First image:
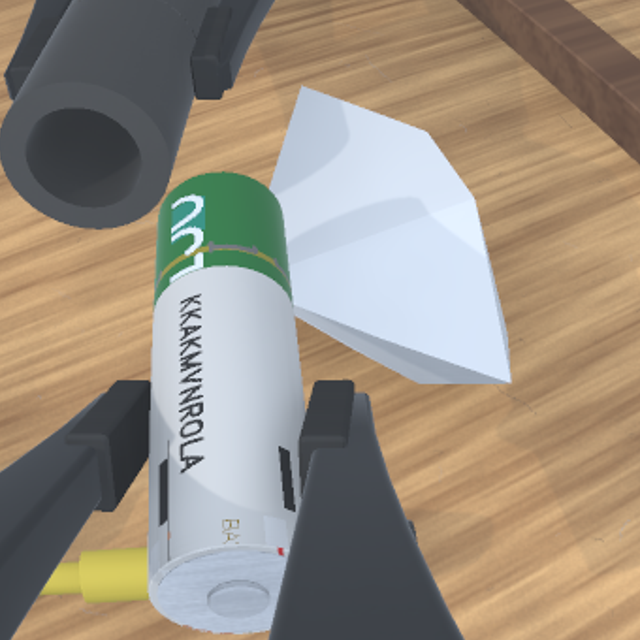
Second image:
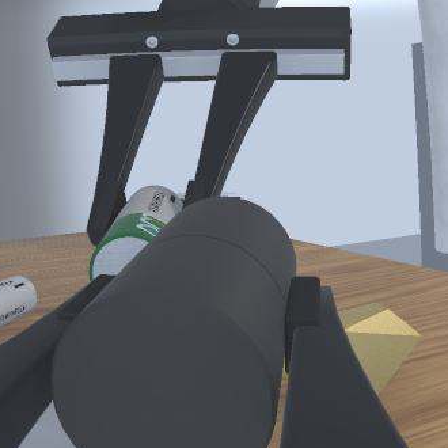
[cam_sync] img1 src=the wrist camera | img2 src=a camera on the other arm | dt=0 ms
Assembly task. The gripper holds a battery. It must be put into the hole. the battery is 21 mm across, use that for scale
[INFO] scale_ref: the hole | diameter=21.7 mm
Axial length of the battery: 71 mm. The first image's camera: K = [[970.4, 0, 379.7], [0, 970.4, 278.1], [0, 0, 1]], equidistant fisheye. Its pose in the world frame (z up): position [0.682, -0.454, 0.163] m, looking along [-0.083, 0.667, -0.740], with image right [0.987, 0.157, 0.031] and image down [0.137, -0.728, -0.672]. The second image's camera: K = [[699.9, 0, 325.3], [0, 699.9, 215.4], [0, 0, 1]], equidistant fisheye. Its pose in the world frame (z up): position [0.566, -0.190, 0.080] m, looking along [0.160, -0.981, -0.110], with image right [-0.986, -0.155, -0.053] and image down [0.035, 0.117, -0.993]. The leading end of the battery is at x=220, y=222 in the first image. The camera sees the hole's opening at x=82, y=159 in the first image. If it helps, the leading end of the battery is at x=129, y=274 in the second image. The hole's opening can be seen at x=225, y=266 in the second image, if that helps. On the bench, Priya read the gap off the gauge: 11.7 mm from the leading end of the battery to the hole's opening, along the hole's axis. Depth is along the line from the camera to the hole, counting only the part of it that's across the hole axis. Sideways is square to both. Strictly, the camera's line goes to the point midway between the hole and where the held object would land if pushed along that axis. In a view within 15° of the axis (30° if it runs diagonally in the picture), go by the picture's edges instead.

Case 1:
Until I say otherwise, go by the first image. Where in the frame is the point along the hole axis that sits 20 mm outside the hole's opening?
x=53, y=231

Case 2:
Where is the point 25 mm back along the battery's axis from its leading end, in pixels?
x=224, y=326

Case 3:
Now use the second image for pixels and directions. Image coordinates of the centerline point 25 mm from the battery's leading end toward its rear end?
x=140, y=248

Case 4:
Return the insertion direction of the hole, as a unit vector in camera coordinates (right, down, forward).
[0.00, 0.21, -0.98]

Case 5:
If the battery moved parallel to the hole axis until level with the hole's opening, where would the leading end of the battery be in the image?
x=116, y=288

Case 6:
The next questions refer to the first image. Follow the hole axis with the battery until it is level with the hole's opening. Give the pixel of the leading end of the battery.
x=229, y=180

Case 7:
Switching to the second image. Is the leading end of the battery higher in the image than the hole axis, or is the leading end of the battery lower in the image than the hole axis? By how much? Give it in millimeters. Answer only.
lower, 6 mm

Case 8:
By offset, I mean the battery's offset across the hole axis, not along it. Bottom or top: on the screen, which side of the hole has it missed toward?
bottom

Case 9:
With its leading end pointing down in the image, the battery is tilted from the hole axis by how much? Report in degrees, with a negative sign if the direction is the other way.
0

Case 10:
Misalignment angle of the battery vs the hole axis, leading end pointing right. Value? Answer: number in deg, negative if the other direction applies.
8

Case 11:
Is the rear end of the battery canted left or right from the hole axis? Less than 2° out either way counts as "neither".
left
